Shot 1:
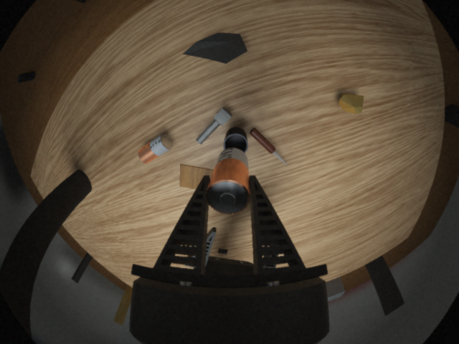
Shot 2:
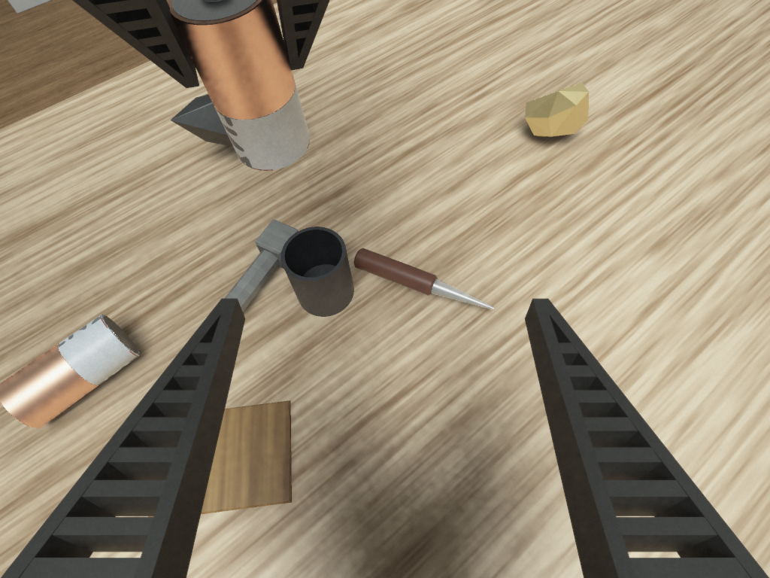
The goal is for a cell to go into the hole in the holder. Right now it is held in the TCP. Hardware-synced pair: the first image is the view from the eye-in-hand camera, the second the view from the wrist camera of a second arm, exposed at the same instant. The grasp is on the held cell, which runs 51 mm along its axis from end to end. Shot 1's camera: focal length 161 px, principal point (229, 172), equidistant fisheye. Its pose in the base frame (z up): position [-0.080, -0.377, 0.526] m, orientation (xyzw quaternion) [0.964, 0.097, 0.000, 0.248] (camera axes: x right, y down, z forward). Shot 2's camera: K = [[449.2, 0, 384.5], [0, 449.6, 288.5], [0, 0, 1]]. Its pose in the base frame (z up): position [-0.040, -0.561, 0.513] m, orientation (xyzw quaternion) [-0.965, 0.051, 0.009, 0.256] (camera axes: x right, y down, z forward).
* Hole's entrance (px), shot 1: (235, 145)
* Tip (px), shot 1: (232, 162)
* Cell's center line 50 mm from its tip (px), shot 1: (227, 198)
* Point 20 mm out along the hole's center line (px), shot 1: (235, 151)
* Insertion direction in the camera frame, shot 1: [0.05, -0.48, 0.88]
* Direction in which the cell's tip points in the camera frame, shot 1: [0.08, -0.48, 0.87]
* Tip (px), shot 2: (273, 143)
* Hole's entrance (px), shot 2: (313, 252)
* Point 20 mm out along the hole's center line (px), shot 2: (304, 226)
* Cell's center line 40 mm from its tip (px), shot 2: (231, 32)
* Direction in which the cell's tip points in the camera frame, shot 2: [0.07, 0.49, 0.87]
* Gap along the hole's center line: 60.0 mm
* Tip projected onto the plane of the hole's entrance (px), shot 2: (306, 243)
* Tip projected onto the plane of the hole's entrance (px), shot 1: (234, 140)
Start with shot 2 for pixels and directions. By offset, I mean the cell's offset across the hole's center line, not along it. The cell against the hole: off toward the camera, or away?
away
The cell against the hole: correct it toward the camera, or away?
toward the camera
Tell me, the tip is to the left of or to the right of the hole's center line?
Left
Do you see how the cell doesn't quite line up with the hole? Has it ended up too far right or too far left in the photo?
It's ended up too far left.
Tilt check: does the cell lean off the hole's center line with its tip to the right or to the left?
Right
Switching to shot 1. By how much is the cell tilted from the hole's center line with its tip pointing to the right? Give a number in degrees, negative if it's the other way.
2
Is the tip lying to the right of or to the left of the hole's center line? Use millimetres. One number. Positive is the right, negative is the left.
-2.0
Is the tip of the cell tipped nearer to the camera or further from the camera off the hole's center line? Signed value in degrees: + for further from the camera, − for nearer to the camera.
0
